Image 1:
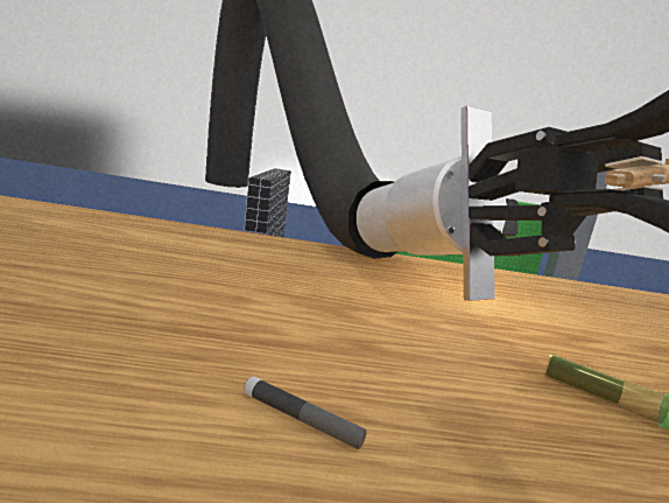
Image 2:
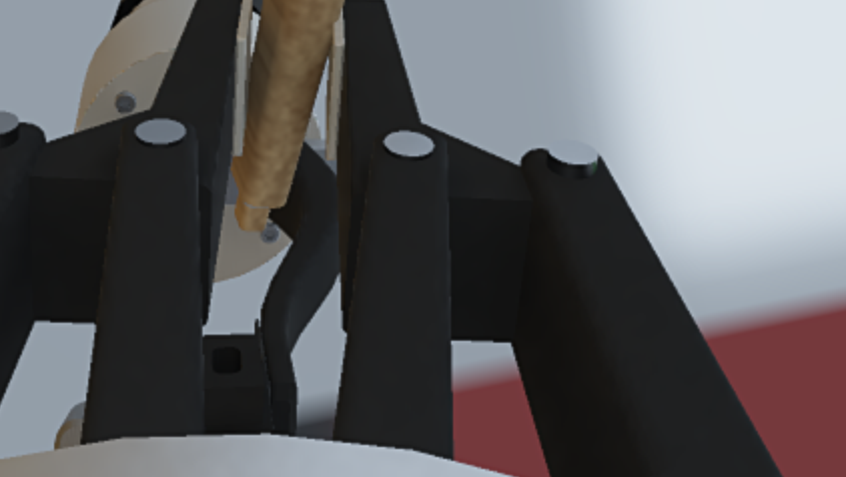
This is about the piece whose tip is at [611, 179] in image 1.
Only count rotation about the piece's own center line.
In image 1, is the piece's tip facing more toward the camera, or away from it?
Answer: Toward

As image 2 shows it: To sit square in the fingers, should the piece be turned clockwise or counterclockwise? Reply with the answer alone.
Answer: Clockwise

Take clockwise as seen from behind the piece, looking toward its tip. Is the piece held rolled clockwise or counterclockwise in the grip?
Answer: Counterclockwise

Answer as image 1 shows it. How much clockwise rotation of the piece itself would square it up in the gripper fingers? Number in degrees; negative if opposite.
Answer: -17

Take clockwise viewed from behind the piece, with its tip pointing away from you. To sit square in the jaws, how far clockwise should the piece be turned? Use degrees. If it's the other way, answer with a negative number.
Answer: 17
